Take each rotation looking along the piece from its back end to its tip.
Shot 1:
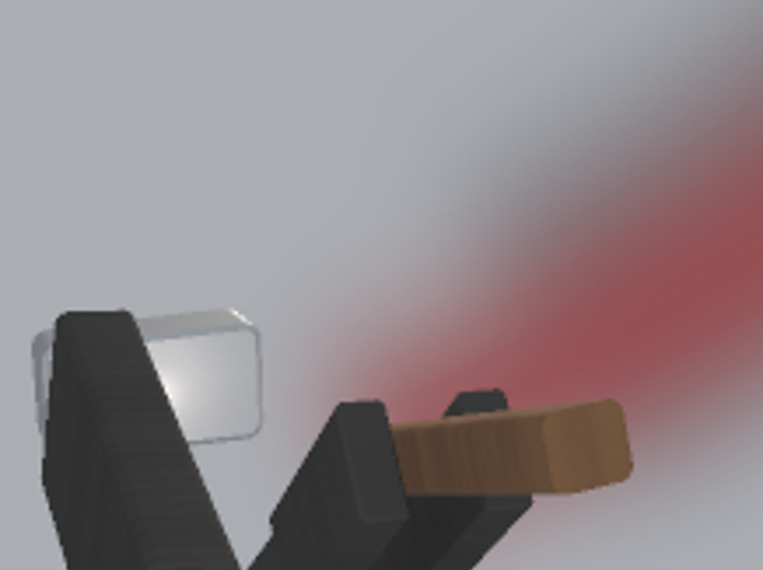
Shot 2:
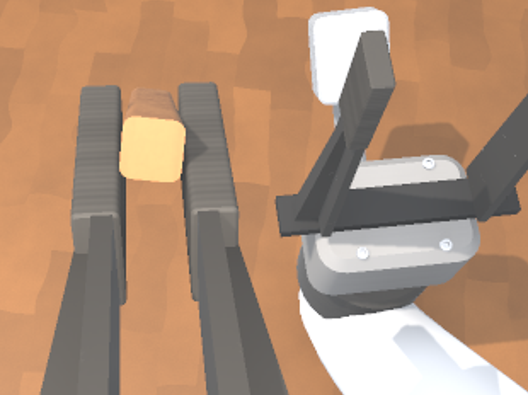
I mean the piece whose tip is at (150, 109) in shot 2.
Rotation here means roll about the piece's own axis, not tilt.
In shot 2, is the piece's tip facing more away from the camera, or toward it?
away

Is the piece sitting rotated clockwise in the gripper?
yes
